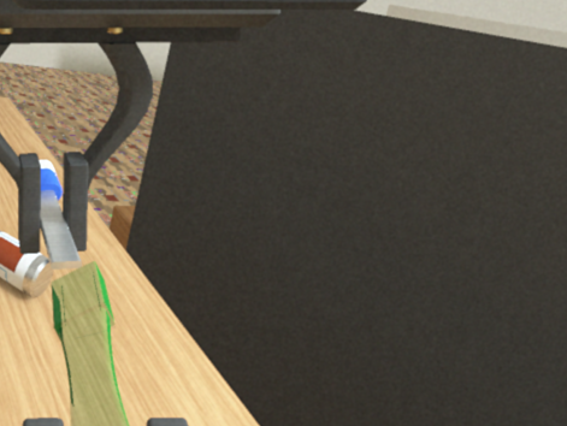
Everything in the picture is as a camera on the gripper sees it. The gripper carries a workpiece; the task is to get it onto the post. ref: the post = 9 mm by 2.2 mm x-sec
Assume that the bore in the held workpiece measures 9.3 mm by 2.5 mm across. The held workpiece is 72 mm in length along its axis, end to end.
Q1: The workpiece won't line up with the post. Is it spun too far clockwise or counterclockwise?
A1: It's spun 27° too far counterclockwise.

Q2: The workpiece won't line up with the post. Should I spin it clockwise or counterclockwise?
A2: Spin it 27° clockwise.

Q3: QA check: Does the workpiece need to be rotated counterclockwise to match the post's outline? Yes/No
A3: No

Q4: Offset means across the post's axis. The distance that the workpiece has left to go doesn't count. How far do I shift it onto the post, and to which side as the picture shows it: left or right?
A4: 2 mm to the left

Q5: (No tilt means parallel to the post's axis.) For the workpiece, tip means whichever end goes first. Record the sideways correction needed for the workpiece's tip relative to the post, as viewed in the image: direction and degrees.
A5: Left, 6°

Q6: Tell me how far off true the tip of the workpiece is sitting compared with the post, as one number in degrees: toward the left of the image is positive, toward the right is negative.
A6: -6°
